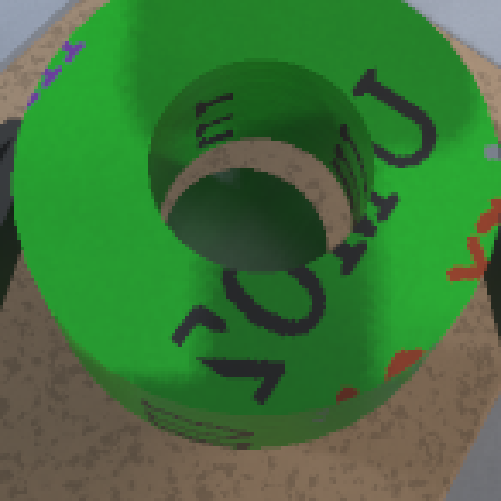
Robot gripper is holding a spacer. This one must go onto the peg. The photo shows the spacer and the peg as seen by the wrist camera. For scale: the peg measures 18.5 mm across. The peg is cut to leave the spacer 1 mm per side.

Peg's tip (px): (247, 243)
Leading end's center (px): (256, 228)
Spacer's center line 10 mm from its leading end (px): (259, 196)
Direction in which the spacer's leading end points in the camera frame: [-0.09, 0.48, 0.87]
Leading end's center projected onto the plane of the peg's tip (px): (247, 250)
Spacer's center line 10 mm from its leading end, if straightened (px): (275, 186)
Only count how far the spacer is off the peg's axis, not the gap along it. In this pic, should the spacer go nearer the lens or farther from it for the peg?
Farther
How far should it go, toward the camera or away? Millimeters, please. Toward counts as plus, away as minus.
-0.8 mm
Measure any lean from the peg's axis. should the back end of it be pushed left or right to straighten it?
right
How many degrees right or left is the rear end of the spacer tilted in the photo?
6° left.
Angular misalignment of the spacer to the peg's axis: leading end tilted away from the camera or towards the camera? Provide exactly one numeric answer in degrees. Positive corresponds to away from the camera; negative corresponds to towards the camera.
10
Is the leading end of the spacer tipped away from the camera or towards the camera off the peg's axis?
Away
